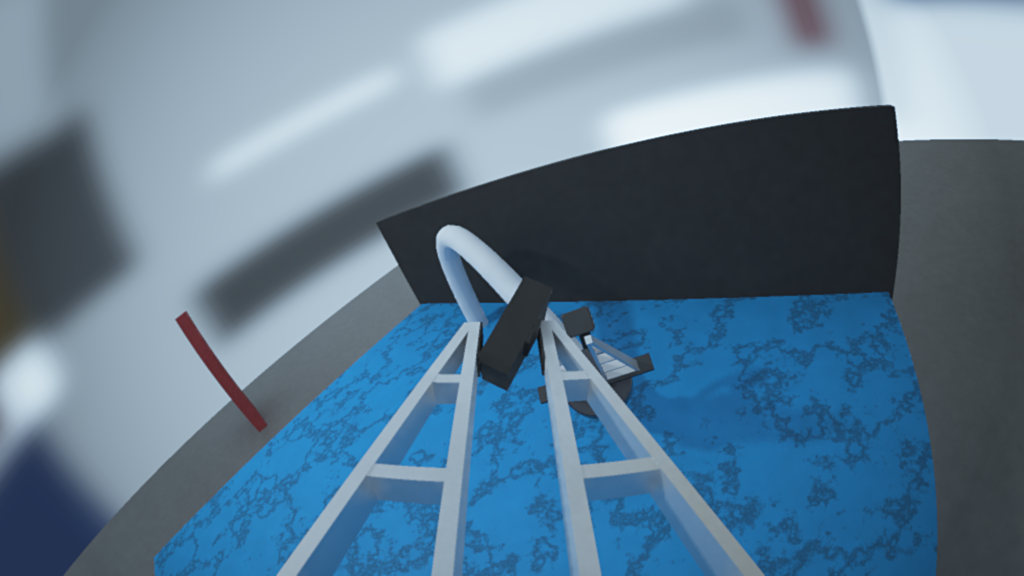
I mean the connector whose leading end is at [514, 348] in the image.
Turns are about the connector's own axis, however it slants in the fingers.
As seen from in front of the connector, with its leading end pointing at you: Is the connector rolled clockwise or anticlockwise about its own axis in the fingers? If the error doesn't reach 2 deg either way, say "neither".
Anticlockwise
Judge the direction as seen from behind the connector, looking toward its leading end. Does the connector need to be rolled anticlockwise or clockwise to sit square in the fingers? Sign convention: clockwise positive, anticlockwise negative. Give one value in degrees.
-28
